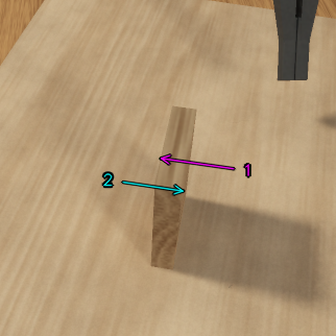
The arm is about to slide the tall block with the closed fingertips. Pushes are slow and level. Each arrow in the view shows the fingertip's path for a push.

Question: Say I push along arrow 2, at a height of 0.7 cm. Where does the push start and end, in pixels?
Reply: From [122, 182] to [182, 191]

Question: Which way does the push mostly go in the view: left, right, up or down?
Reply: right

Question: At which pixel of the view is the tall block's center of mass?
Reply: [172, 191]

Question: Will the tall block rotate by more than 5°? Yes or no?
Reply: Yes
